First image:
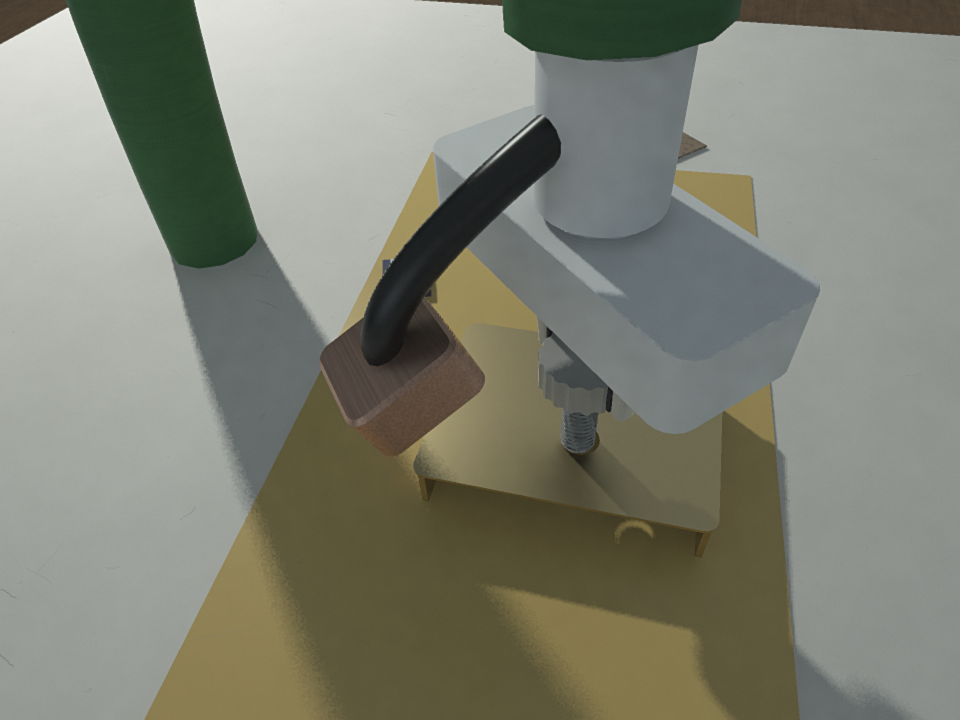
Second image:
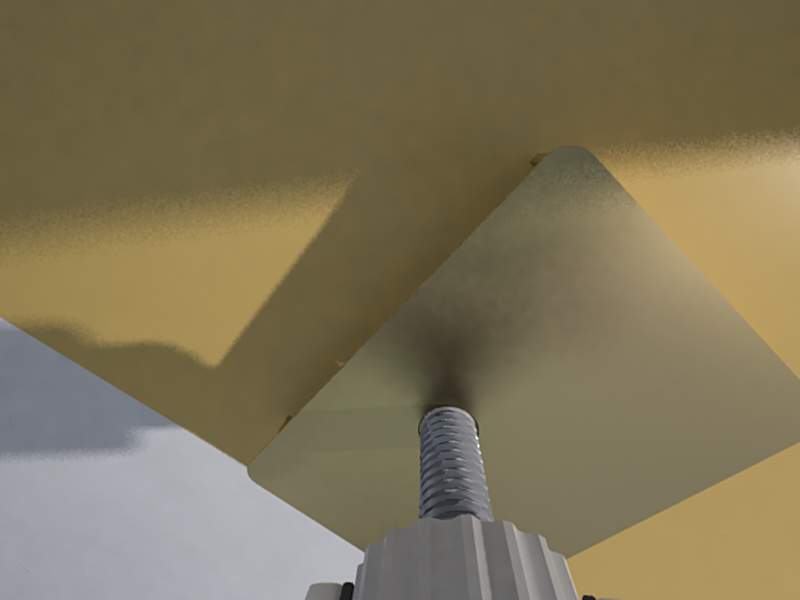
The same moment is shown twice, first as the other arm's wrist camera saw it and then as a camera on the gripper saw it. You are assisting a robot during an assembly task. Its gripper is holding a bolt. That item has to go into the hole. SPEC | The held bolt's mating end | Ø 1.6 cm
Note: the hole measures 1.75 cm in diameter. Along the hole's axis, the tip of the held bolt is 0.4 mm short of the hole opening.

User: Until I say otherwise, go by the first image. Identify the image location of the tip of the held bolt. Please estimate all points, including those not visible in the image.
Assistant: (577, 440)

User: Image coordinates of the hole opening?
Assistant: (580, 439)

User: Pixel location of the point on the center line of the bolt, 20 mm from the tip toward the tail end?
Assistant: (580, 411)

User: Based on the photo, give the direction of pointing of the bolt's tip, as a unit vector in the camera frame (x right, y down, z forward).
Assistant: [0.04, 0.72, 0.70]

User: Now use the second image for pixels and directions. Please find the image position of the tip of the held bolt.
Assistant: (447, 427)

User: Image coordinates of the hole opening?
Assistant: (448, 431)

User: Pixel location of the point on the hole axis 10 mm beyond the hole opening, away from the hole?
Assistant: (449, 458)

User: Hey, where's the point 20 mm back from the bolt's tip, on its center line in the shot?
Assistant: (453, 489)

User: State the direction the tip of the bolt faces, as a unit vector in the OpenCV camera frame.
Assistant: [0.07, -0.42, 0.91]

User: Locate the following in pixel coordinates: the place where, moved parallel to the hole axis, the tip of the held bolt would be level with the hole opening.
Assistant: (447, 426)

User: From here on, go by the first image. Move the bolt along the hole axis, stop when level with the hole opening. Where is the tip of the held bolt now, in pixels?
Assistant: (577, 441)

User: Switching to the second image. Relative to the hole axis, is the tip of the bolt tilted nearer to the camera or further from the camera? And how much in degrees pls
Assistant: 1° nearer

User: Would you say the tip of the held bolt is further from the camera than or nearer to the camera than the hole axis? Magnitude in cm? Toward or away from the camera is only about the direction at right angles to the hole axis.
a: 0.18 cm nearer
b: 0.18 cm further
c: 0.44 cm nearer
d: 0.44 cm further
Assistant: a

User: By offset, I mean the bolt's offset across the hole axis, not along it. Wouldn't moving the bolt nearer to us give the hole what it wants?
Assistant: No

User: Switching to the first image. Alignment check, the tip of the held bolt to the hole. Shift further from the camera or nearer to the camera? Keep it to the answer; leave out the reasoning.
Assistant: further

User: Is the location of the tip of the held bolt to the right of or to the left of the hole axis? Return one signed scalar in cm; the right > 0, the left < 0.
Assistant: -0.13

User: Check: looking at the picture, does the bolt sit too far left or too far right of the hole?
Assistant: Too far left
